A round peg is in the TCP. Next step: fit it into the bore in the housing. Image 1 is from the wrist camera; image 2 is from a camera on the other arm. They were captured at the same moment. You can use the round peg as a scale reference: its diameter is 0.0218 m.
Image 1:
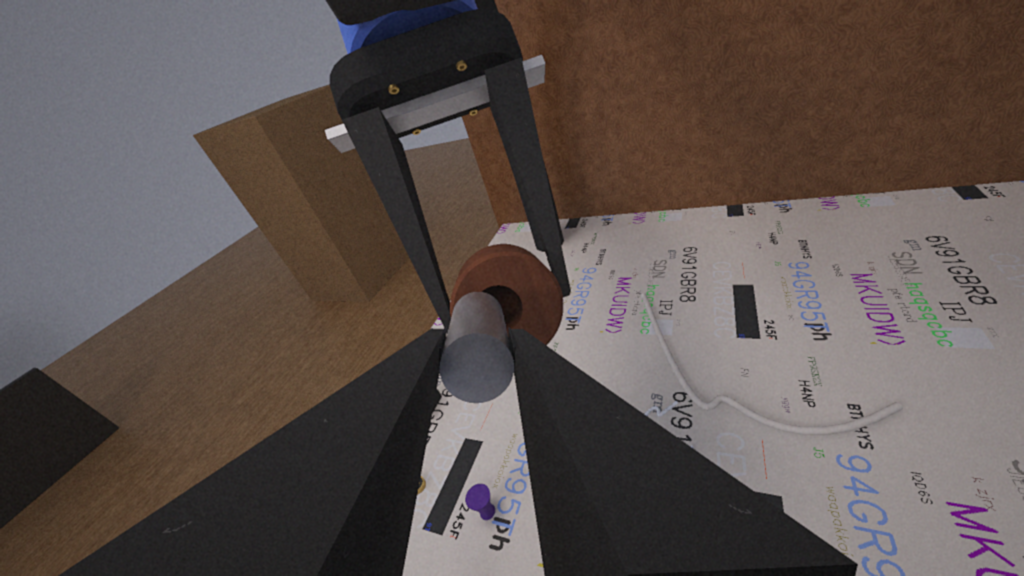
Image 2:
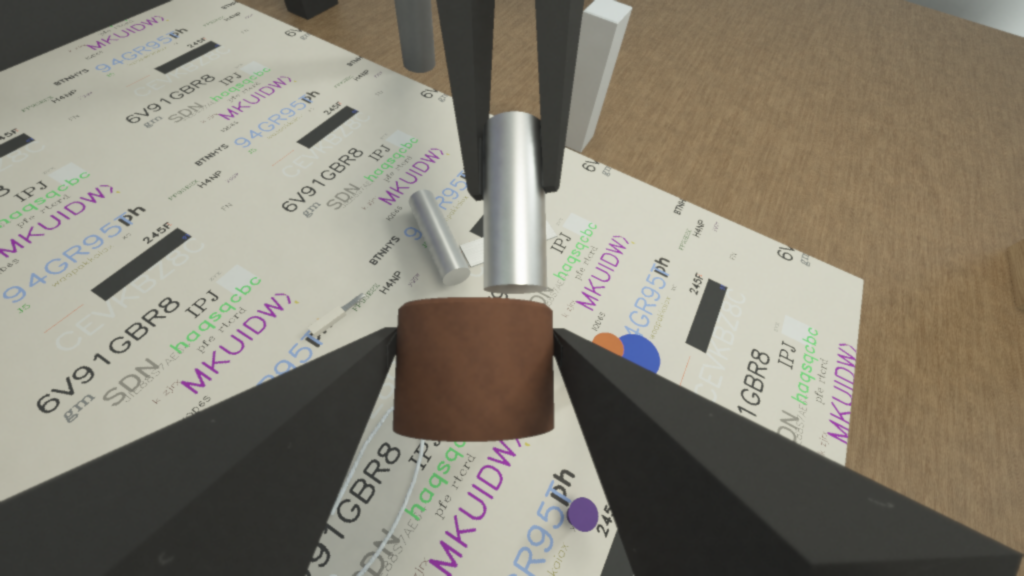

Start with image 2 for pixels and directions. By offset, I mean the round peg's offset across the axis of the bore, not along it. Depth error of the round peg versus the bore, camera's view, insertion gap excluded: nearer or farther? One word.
nearer
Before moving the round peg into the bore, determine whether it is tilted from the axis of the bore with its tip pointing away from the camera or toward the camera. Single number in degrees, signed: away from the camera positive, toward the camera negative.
0
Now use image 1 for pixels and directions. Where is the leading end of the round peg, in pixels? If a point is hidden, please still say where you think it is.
(477, 316)
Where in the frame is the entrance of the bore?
(498, 309)
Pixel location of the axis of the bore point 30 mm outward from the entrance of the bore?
(501, 329)
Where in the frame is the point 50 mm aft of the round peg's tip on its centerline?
(477, 357)
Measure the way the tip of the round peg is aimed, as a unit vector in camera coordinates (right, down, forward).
[-0.08, -0.19, 0.98]
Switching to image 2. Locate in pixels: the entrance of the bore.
(488, 306)
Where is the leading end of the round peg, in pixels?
(515, 289)
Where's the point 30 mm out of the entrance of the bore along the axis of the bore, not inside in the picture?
(489, 221)
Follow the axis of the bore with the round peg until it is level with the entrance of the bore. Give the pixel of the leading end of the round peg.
(515, 306)
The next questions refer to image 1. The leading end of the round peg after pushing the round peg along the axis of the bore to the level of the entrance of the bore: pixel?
(478, 312)
